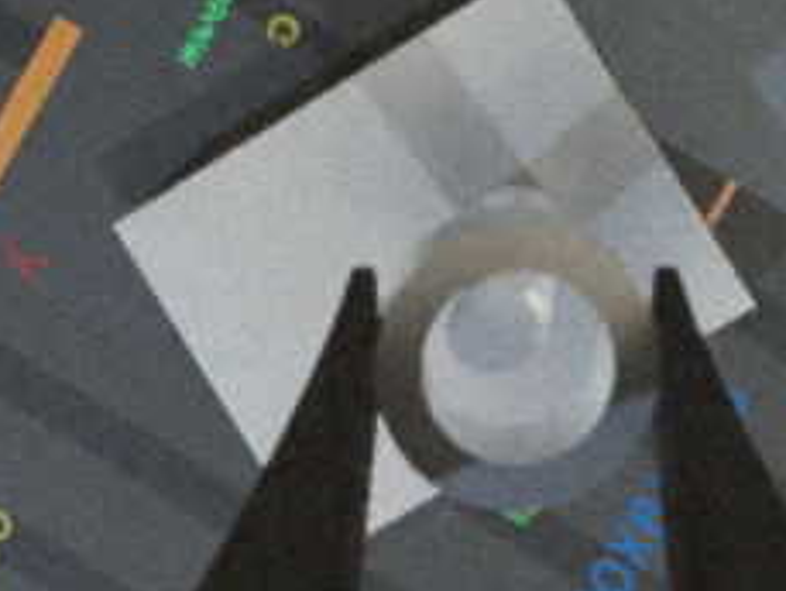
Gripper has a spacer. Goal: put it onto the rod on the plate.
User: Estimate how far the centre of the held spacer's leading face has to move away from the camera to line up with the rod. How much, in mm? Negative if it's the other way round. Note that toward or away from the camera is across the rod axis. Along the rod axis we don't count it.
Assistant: 8.0
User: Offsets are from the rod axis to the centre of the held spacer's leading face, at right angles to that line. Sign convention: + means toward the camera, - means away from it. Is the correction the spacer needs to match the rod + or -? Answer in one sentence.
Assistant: The correction is -.
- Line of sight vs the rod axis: 19°
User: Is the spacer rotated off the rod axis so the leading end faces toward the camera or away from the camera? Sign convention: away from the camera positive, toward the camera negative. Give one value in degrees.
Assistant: 4
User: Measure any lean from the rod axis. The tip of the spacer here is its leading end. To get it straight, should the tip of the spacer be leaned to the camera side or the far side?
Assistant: Lean it 4° to the camera side.
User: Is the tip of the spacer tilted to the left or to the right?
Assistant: The tip is tilted to the left.
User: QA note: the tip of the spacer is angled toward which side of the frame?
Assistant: Left
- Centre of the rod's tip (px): [492, 328]
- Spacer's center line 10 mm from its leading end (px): [518, 366]
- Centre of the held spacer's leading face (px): [511, 335]
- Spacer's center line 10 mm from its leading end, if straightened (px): [504, 370]
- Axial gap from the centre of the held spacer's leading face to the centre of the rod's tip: 24.7 mm
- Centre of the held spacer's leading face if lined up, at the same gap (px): [473, 405]
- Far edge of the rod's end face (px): [482, 372]
